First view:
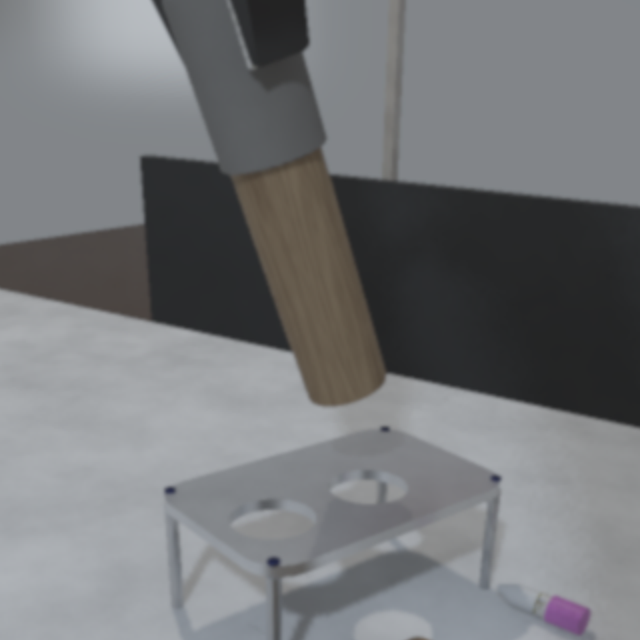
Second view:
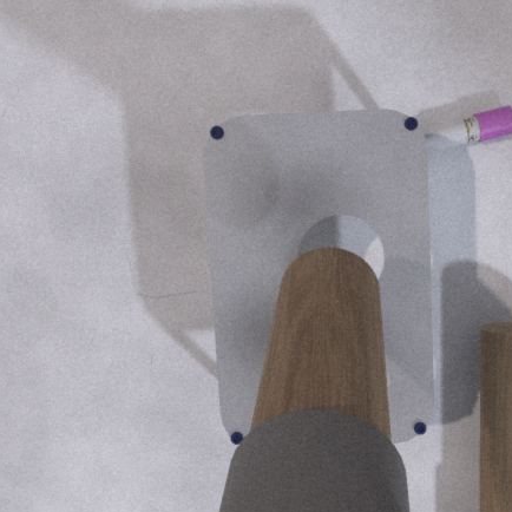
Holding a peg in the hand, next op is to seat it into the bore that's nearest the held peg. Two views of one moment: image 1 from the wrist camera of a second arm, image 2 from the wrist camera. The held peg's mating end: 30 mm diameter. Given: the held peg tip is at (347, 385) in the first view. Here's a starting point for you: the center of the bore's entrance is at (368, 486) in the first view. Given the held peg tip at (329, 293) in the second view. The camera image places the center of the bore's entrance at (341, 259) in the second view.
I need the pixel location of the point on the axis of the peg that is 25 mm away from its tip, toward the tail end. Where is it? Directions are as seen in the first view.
(327, 324)
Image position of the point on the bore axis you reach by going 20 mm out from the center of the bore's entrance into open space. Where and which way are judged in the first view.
(370, 438)
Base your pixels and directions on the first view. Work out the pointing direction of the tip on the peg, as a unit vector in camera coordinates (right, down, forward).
[0.25, 0.80, 0.54]
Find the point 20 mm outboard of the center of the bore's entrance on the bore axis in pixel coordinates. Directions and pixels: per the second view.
(344, 263)
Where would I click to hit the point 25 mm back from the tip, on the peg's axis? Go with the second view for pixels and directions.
(327, 334)
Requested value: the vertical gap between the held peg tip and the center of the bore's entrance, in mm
40.9
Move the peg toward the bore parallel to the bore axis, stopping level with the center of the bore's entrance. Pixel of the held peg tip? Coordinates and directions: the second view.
(325, 279)
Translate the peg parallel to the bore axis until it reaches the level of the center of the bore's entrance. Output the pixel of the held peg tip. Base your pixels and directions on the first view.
(344, 485)
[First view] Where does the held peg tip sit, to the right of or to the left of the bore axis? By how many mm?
9.2 mm left
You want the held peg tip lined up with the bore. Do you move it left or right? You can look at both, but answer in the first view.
Right
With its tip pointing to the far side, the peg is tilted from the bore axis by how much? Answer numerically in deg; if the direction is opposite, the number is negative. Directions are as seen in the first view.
9
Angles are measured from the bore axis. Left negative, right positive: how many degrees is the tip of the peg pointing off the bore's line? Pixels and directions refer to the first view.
17°
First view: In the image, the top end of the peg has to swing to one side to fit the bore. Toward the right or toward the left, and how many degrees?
Toward the right, 17°
